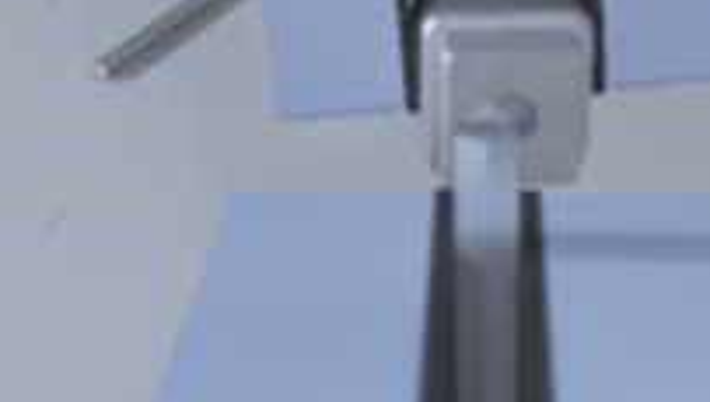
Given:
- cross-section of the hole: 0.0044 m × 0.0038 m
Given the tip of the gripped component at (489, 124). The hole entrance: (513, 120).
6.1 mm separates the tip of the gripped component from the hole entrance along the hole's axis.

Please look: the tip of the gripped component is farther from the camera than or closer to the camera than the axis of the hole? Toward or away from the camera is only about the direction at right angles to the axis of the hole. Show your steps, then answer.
Tip at (489, 124), hole at (513, 120)
Gap along the axis ≈ 6.1 mm
Pushed straight in, it lands at (482, 97)
Its miss has a component of 30.1 px closer to the camera
Scale that way ≈ 10.34 px/mm
Offset = 30.1 / 10.34 = 2.9 mm
So: Closer

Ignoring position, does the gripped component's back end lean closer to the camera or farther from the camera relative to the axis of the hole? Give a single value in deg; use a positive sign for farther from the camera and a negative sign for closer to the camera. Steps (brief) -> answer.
Tip at (489, 124)
30 mm back along its center line: (488, 269)
If it were straight, that would be at (528, 291)
The difference has a component of 30.9 px closer to the camera
At about 12.49 px/mm, that's 30.9 / 12.49 = 2.5 mm
Its back end leans asin(2.5 / 30) = 5° that way, so its tip points farther from the camera
So: -5

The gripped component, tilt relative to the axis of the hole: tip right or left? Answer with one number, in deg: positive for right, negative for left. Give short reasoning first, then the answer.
Tip at (489, 124)
30 mm back along its center line: (488, 269)
If it were straight, that would be at (528, 291)
The difference has a component of 33.7 px left
At about 14.26 px/mm, that's 33.7 / 14.26 = 2.4 mm
Its back end leans asin(2.4 / 30) = 5° that way, so its tip points right
So: 5

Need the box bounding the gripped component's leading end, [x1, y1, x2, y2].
[469, 104, 508, 144]

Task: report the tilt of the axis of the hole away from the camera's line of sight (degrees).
24

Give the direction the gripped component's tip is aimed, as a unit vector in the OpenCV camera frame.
[0.01, -0.42, 0.91]

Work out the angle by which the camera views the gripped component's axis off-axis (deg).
20

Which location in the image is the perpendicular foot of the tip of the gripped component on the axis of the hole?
(521, 148)
